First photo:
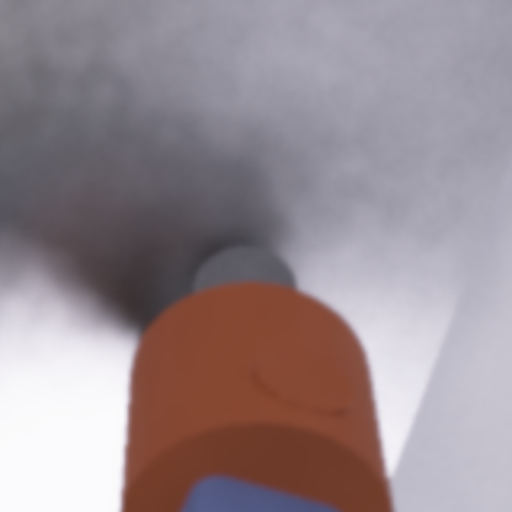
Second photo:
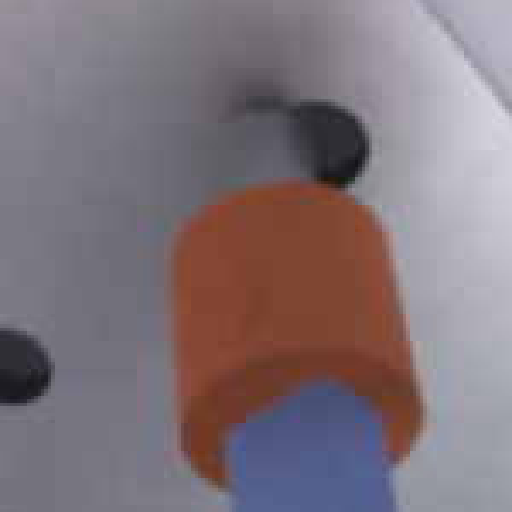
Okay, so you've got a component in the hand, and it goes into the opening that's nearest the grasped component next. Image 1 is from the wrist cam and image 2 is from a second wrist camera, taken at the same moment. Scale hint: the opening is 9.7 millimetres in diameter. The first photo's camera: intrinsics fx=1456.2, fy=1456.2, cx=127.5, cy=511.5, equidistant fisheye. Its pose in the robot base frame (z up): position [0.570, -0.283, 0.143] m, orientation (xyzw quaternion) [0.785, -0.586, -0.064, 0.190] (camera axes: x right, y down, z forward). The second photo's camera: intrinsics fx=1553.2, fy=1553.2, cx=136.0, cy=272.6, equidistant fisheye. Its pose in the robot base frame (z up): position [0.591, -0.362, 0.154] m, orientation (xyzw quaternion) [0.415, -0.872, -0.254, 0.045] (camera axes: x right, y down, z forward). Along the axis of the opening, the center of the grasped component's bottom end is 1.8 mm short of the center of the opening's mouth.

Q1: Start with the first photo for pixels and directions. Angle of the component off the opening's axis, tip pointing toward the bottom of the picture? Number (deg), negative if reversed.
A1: -17
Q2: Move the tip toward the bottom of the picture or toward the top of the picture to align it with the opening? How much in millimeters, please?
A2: Down, 5.0 mm
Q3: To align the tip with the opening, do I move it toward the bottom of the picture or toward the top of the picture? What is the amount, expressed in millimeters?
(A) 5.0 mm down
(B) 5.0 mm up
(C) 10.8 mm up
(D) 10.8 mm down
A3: A
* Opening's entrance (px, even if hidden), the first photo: (263, 337)
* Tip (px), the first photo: (245, 289)
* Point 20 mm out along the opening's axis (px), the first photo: (316, 403)
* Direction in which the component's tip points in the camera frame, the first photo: [0.04, -0.63, 0.78]
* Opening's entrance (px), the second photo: (318, 148)
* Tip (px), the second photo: (261, 146)
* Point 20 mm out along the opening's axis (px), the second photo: (311, 244)
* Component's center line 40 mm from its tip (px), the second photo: (310, 482)
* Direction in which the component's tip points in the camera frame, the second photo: [-0.04, -0.71, 0.70]
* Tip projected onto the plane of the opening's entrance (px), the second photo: (262, 139)
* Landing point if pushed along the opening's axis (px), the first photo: (241, 285)
